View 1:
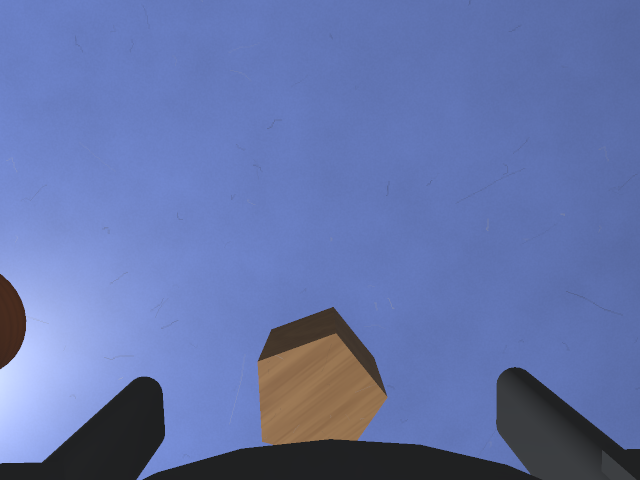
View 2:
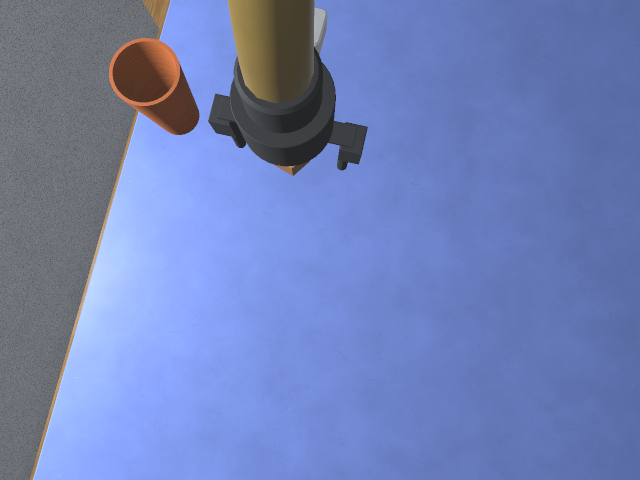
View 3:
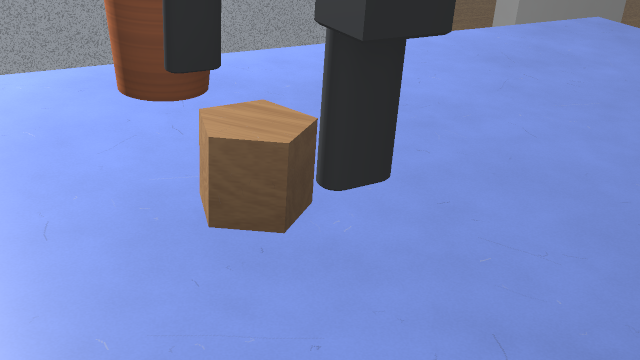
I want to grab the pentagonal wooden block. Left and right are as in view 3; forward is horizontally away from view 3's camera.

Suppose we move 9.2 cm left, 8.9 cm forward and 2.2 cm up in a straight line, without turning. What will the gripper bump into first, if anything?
The cup
